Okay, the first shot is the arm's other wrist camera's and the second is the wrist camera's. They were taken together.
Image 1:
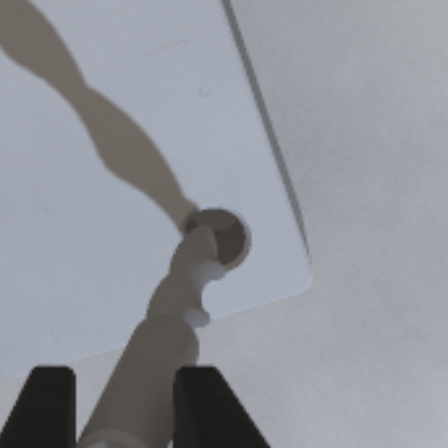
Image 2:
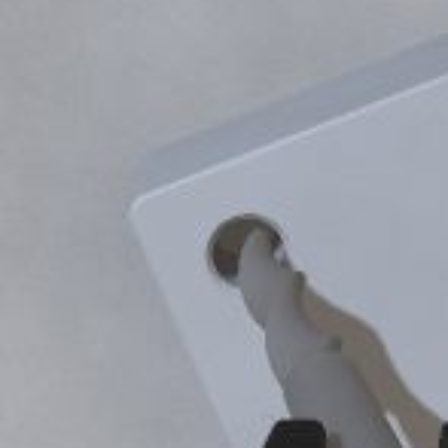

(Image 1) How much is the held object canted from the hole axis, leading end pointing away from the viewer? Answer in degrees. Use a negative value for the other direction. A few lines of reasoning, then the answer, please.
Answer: If it were straight, the held object would be seen about 20° from end-on
It's seen about 17° from end-on
Its rear end leans 20 - 17 = 3° toward the viewer, so its leading end points away from the viewer
Answer: 3
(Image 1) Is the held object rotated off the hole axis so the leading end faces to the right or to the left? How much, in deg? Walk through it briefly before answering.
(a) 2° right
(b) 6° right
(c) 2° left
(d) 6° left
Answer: Leading end at [205, 250]
50 mm back along its center line: [165, 344]
If it were straight, that would be at [199, 366]
The difference has a component of 34.2 px to the left
At about 6.9 px/mm, that's 34.2 / 6.9 = 5.0 mm
Its rear end leans asin(5.0 / 50) = 6° that way, so its leading end points to the right
Answer: b
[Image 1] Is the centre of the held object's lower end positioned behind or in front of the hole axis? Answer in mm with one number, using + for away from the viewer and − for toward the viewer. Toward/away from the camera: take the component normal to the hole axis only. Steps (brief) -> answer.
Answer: Image 1: leading end at [205, 250], hole at [214, 239]
Image 2: leading end at [260, 258], hole at [249, 255]
Let g be the gap along the axis, d the offset away from image 1's camera, and s the offset to the right in image 1
s ≈ -1.5 mm
In image 1 it looks 2.1 mm out along the axis: 0.33 g + 0.94 d + 0.01 s = 2.1
In image 2 it looks 0.7 mm out along the axis: 0.27 g - 0.95 d - 0.16 s = 0.7
Solving: g = 4.3 mm, d = 0.7 mm
Answer: 0.7
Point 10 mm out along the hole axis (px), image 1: [213, 257]
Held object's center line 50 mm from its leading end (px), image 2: [322, 386]
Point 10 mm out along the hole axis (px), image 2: [252, 272]
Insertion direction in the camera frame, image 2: [-0.11, -0.25, 0.96]
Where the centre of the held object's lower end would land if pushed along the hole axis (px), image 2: [258, 251]
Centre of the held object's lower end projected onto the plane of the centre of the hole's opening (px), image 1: [205, 242]
